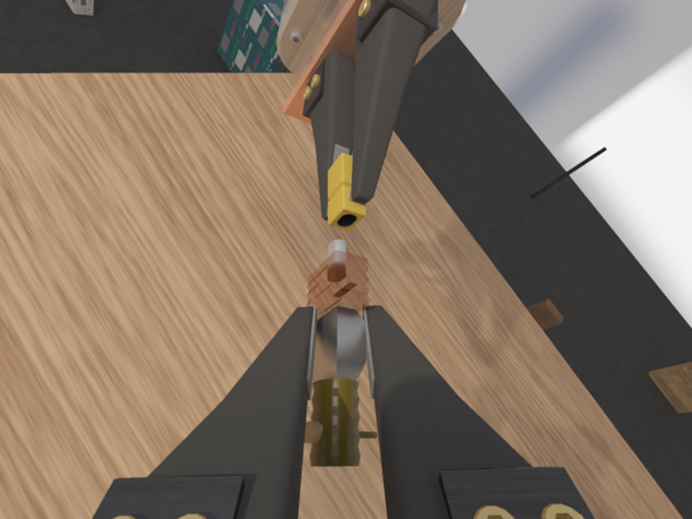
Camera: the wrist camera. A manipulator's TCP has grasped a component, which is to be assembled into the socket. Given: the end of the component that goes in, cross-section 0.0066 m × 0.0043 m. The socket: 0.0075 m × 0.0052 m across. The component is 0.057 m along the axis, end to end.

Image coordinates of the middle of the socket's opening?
[346, 220]
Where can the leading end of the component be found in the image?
[336, 244]
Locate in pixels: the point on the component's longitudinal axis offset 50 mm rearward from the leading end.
[335, 431]
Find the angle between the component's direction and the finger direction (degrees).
35.8°
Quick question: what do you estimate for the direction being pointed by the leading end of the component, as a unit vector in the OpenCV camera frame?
[0.00, -0.87, 0.49]
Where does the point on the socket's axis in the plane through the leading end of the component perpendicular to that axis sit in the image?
[347, 247]
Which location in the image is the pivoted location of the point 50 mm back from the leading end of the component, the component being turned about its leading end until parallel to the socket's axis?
[338, 431]
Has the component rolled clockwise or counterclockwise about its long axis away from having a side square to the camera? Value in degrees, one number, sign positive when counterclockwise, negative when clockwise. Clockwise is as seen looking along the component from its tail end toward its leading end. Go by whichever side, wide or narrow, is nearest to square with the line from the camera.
-26.9
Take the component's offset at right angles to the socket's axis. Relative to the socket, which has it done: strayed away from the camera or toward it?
toward
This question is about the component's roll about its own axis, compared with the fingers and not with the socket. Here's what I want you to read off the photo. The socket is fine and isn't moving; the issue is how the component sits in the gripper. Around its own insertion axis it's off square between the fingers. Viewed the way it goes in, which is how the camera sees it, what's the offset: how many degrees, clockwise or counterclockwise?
27.8 degrees clockwise
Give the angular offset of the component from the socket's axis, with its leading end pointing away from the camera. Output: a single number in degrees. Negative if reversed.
0.5
